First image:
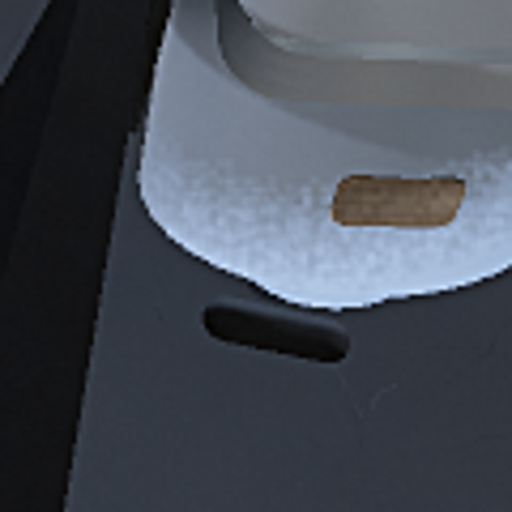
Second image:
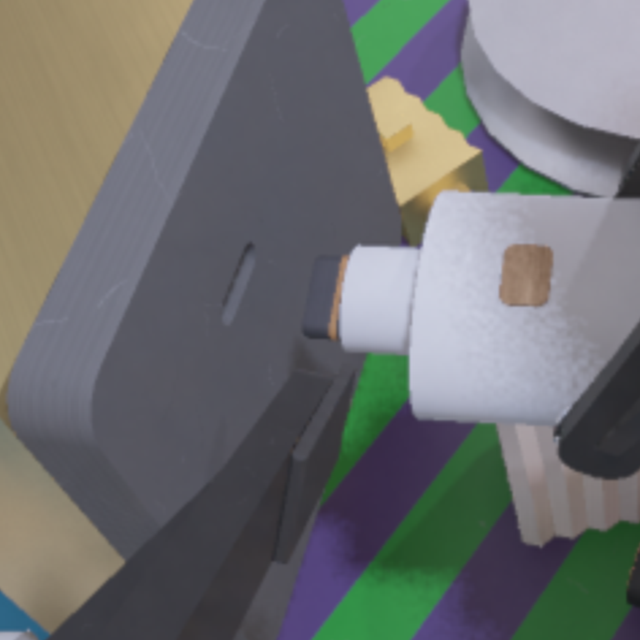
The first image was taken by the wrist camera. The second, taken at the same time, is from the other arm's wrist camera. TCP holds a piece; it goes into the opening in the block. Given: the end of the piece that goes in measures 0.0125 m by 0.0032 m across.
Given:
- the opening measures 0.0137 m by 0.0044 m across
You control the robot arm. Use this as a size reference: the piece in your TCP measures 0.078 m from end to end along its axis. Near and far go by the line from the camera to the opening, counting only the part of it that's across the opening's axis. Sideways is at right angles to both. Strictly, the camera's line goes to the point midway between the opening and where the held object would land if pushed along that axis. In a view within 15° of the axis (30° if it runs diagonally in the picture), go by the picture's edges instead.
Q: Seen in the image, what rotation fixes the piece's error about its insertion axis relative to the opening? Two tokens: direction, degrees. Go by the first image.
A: clockwise 10
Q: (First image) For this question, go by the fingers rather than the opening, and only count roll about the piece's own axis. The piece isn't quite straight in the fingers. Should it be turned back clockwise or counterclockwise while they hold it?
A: It should be turned back clockwise, 10 degrees.
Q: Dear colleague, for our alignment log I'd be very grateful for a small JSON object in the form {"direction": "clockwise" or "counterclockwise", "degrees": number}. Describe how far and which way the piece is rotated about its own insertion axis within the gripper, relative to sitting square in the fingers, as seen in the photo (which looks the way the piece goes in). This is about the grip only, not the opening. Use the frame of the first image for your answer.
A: {"direction": "counterclockwise", "degrees": 10}
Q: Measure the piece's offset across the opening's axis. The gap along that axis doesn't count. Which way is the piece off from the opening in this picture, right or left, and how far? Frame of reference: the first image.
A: Right, 1.6 mm
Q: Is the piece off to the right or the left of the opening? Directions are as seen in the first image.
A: It's off to the right.
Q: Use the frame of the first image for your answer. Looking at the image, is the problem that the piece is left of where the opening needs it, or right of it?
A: It's right of it.
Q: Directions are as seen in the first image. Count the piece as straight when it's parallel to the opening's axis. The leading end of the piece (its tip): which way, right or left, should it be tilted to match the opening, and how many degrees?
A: Left, 4°
